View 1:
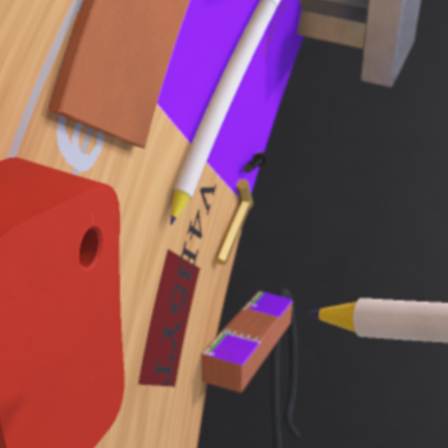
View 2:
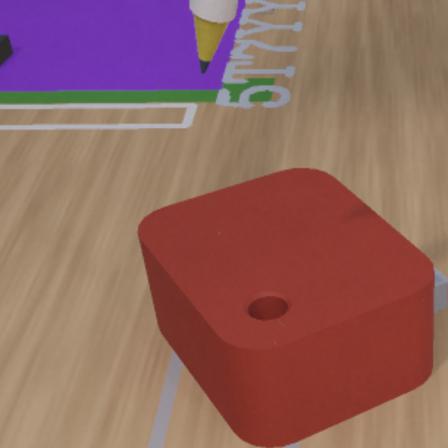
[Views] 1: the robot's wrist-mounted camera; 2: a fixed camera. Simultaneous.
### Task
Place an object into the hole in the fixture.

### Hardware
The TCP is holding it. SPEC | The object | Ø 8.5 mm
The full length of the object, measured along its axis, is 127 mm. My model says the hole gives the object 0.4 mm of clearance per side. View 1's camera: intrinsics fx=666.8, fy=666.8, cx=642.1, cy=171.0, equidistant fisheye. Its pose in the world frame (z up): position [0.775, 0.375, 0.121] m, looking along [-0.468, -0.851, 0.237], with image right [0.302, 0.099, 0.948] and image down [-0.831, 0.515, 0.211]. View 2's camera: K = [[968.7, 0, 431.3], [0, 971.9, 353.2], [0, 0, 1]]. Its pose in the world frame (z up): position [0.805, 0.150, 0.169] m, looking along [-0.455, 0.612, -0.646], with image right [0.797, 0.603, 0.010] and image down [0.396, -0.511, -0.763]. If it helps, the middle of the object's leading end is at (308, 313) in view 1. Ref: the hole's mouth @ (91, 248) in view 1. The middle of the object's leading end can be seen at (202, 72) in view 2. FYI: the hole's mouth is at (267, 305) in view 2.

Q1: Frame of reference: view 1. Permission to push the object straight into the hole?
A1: No. Swing the object's rear end 8 deg down in the image and 16 deg away from the camera, pivoting on its leading end. Shift the object 0.7 mm up in the image and 6.9 mm towards the camera. Then guide it straight in.
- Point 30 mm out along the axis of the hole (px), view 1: (195, 280)
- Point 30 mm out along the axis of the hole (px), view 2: (253, 193)
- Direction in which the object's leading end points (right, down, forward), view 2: [-0.30, 0.66, 0.69]
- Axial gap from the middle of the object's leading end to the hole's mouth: 57.2 mm
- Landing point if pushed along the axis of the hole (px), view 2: (237, 305)
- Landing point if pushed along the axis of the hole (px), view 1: (103, 255)

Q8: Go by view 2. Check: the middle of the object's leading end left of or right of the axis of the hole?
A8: Left

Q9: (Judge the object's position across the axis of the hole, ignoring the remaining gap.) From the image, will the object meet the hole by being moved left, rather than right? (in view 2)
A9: No

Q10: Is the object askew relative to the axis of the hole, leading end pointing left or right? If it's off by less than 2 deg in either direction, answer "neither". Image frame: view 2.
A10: Left

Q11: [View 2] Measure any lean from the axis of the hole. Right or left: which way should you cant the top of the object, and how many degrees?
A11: Left, 15 degrees
